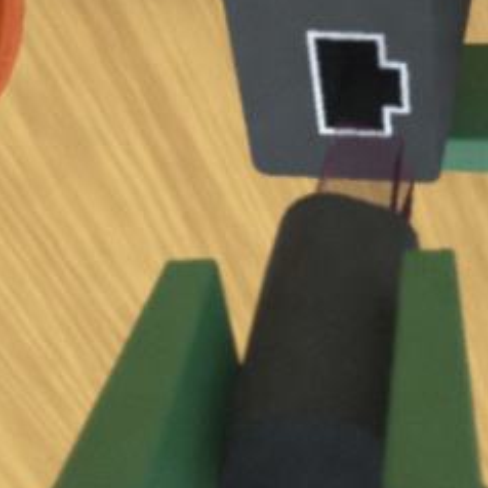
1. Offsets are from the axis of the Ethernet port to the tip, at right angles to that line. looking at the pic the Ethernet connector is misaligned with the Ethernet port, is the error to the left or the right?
to the right
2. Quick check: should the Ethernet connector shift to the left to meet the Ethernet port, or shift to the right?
It should shift to the left.
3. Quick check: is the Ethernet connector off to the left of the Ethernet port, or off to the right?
It's off to the right.
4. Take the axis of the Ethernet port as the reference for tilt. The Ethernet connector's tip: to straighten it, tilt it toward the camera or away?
Toward, by 8°.
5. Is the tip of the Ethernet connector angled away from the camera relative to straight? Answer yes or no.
yes
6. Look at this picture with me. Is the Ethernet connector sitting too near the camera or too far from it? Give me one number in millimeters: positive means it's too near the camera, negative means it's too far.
-1 mm
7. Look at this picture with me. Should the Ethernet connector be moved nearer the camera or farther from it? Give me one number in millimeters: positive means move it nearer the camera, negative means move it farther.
+1 mm
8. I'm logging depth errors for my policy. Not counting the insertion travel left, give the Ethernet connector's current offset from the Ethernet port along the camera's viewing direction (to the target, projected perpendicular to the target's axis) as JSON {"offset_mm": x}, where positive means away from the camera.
{"offset_mm": 1}
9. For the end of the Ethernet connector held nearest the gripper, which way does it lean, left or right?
right
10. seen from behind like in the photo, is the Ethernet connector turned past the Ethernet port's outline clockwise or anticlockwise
clockwise
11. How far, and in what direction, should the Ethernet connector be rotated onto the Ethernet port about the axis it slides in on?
20 degrees counterclockwise
